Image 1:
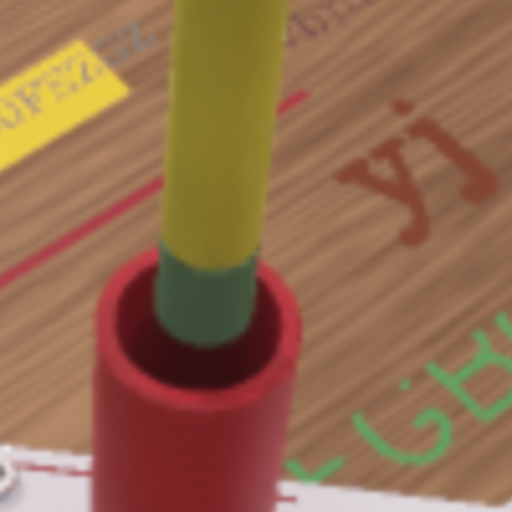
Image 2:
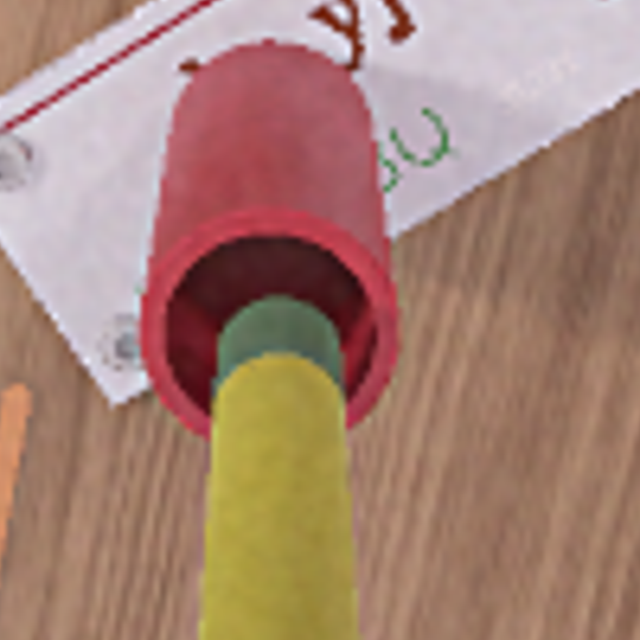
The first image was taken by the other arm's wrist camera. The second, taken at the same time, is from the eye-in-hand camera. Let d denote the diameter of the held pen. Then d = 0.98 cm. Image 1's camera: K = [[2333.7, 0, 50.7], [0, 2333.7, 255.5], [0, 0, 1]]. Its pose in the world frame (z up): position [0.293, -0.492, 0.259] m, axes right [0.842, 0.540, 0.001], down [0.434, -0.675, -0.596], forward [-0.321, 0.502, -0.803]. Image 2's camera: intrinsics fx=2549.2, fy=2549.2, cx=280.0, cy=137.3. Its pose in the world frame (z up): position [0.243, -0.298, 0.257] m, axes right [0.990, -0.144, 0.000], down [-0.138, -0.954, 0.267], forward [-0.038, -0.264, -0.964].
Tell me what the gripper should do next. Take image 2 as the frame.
It's lined up and straight, so slide it straight in.
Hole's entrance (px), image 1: [198, 321]
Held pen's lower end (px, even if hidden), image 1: [203, 311]
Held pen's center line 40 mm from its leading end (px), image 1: [227, 48]
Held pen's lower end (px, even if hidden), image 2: [279, 352]
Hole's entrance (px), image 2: [269, 334]
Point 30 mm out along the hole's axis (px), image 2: [267, 481]
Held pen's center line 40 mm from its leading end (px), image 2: [279, 567]
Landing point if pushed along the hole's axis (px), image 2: [279, 339]
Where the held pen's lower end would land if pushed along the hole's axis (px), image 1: [202, 328]
